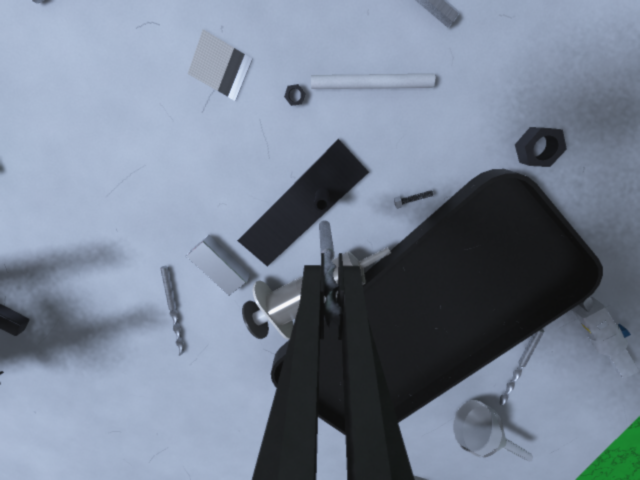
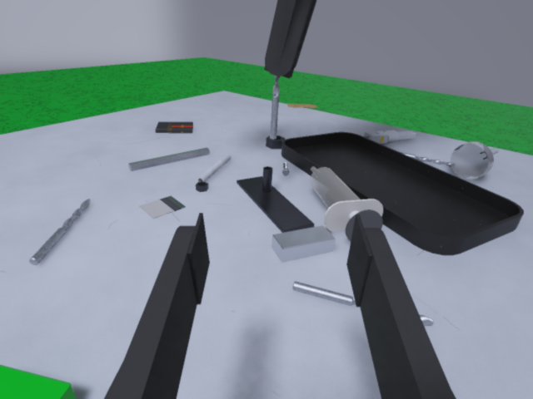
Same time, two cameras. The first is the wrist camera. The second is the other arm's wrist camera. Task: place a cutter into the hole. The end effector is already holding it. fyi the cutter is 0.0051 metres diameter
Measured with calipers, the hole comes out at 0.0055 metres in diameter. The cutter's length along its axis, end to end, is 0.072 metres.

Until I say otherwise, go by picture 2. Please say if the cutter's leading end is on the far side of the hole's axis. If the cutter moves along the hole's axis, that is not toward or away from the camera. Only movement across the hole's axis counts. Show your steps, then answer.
Picture 2: leading end at [273, 138], hole at [268, 168]
Picture 1: leading end at [324, 225], hole at [321, 204]
Let g be the gap along the axis, d the offset away from picture 2's camera, and s the offset to the right in picture 2
s ≈ 2.6 mm
In picture 2 it looks 23.4 mm out along the axis: 0.92 g + 0.4 d = 23.4
In picture 1 it looks 1.8 mm across the axis (right is positive): 0.94 d + 0.33 s = 1.8
Solving: g = 25.0 mm, d = 1.0 mm
Answer: Yes

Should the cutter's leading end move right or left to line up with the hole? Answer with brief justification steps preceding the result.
Leading end at [273, 138], hole at [268, 168]
Gap along the axis ≈ 25.0 mm
Pushed straight in, it lands at [271, 168]
Its miss has a component of 3.1 px right
Scale that way ≈ 1.22 px/mm
Offset = 3.1 / 1.22 = 2.5 mm
Answer: Left

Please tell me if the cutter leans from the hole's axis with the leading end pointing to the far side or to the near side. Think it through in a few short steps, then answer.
If it were straight, the cutter would be seen about 72° from end-on
It's seen about 74° from end-on
Its rear end leans 74 - 72 = 2° to the far side, so its leading end points to the near side
Answer: Near side

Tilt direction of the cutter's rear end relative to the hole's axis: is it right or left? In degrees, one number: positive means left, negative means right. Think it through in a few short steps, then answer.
Leading end at [273, 138]
30 mm back along its center line: [275, 99]
If it were straight, that would be at [275, 99]
The difference has a component of 0.0 px left
At about 1.34 px/mm, that's 0.0 / 1.34 = 0.0 mm
Its rear end leans asin(0.0 / 30) = 0° that way
Answer: 0
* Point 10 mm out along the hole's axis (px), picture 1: [321, 210]
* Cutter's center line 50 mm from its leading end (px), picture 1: [330, 279]
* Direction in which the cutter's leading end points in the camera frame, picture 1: [-0.02, -0.38, 0.93]
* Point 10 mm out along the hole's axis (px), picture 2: [268, 156]
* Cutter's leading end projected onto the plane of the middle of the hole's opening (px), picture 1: [325, 208]
